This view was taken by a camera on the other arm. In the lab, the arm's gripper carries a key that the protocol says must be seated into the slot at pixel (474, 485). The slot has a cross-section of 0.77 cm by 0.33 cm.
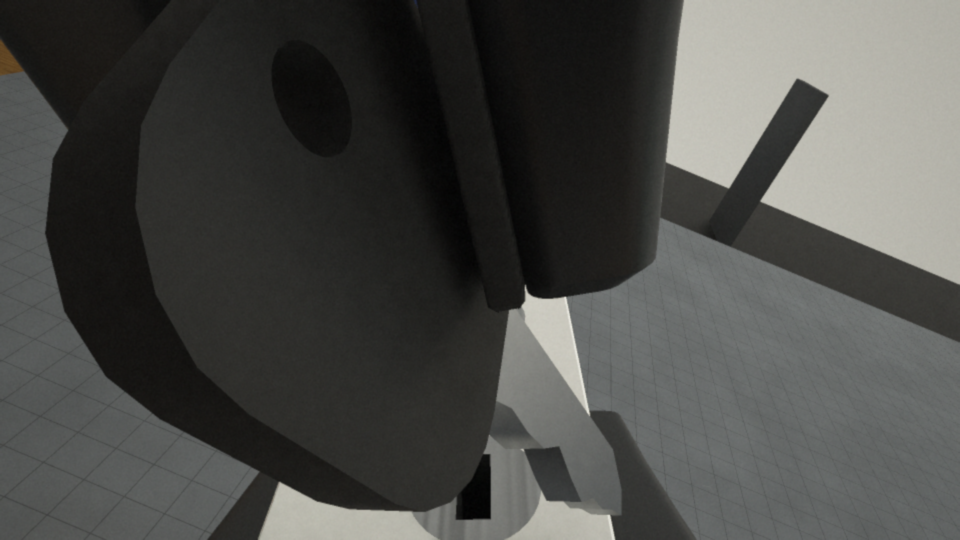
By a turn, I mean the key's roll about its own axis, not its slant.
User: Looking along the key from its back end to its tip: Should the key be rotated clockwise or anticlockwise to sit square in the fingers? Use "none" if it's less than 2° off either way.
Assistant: anticlockwise
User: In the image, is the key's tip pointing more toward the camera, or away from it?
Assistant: away
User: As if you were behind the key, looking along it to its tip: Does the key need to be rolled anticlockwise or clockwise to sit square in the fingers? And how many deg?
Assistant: anticlockwise, 12.0°
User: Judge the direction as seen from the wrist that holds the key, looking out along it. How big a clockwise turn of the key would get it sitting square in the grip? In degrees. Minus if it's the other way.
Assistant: -12.0
